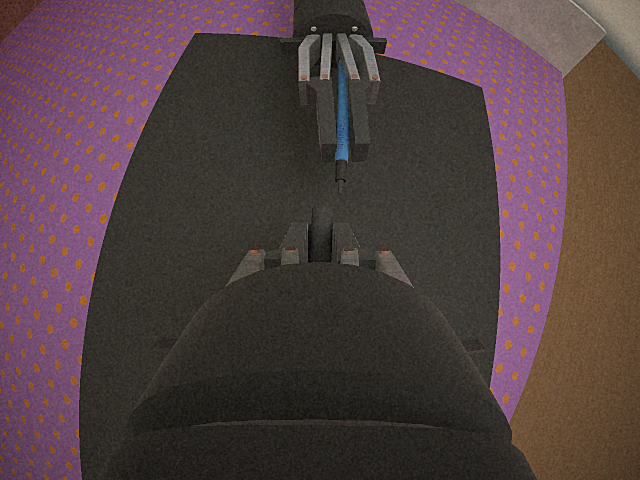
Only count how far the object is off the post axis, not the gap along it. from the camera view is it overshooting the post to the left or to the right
to the left

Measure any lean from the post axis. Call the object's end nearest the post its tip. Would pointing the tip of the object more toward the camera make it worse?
Yes

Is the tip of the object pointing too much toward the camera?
Yes

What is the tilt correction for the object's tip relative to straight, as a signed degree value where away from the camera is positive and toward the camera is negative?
+4°
